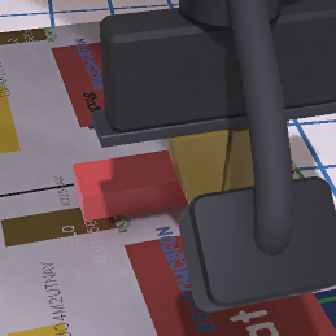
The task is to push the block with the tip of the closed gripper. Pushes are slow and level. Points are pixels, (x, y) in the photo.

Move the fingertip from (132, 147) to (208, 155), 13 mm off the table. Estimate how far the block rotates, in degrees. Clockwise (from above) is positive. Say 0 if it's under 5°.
10
